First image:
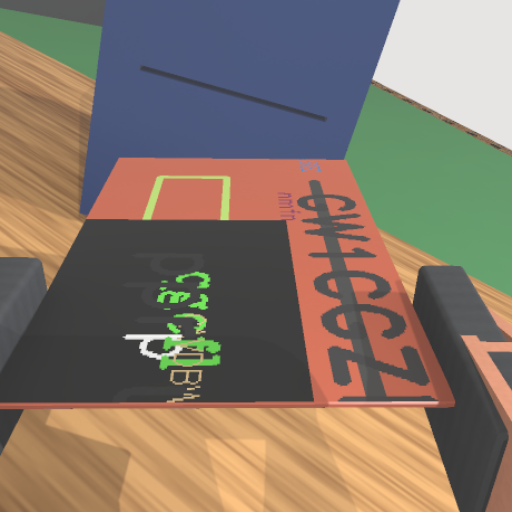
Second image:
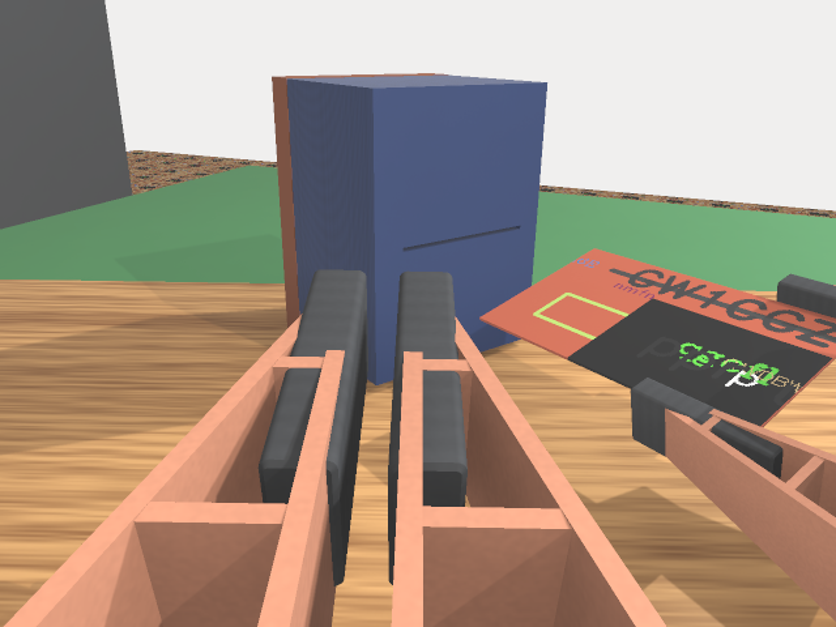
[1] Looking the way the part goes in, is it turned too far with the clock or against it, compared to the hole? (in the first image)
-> Against it

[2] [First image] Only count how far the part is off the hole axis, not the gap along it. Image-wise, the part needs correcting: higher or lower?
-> Higher

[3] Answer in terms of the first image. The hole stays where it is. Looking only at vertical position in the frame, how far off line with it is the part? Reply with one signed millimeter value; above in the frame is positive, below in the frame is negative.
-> -7 mm
